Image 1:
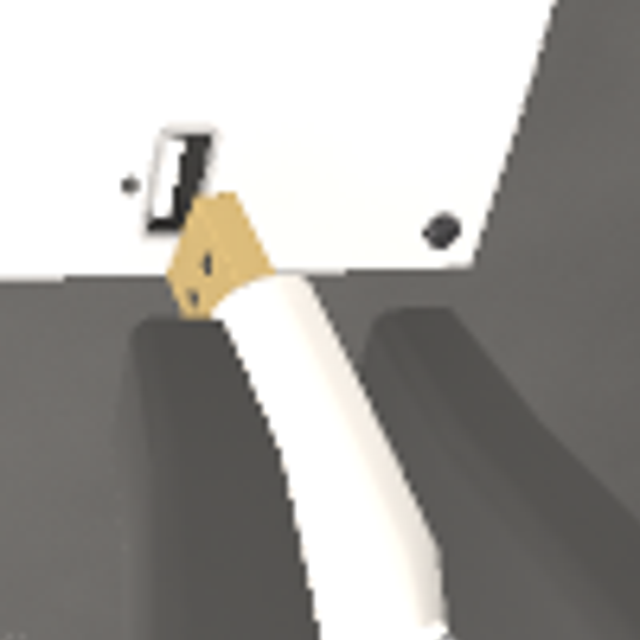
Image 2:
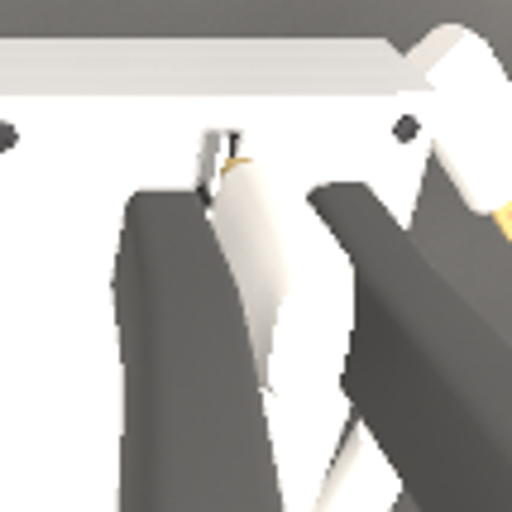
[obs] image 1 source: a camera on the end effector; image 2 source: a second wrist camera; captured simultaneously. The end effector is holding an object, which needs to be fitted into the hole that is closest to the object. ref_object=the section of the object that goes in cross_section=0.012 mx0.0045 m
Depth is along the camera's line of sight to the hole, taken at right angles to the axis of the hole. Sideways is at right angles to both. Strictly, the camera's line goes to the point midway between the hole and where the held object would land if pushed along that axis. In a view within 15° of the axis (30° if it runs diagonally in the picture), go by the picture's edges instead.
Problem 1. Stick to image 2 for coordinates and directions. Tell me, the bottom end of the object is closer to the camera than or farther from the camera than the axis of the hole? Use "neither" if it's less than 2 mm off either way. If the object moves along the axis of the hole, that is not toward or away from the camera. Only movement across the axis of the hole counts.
neither

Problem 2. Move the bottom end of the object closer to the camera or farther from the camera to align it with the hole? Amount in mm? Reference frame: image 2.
farther, 0.1 mm

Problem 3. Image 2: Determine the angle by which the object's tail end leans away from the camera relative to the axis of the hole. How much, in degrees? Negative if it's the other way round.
-17

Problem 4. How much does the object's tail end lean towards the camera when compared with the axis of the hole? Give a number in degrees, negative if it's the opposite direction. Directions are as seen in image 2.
17
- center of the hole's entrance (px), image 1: (179, 184)
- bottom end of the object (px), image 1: (199, 232)
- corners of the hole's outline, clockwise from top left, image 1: (165, 133), (213, 132), (191, 233), (146, 233)
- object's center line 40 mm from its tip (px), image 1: (360, 593)
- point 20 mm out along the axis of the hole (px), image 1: (230, 311)
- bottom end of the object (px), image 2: (233, 198)
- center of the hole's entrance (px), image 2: (216, 170)
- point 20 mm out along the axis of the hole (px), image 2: (261, 246)
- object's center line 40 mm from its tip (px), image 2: (296, 315)
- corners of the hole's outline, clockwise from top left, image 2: (206, 132), (239, 131), (225, 206), (193, 207)
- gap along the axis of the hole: 8.0 mm
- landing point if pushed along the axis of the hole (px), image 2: (215, 169)
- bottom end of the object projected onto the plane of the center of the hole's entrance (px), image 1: (179, 185)

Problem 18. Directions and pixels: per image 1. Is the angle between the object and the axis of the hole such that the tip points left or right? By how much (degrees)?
left, 3°

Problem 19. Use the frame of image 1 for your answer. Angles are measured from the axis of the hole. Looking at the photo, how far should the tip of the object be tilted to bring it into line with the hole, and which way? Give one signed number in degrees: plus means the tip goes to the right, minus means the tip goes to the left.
3°

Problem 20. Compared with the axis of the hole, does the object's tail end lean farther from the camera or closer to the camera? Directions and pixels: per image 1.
farther

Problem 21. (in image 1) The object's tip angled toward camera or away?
toward
